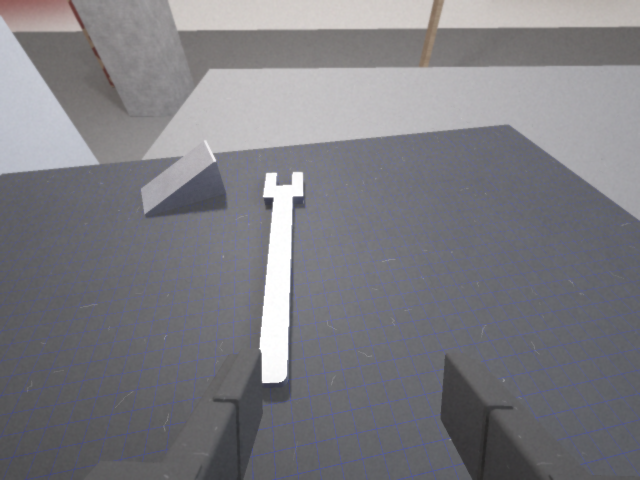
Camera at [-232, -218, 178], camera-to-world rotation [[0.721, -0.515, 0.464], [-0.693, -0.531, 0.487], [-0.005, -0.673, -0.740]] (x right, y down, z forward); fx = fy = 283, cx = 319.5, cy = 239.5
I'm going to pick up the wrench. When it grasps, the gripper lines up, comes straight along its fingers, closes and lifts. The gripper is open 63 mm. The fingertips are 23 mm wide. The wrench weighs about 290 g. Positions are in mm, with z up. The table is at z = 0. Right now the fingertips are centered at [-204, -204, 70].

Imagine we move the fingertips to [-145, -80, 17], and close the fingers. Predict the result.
It's held firmly, and lifts cleanly.
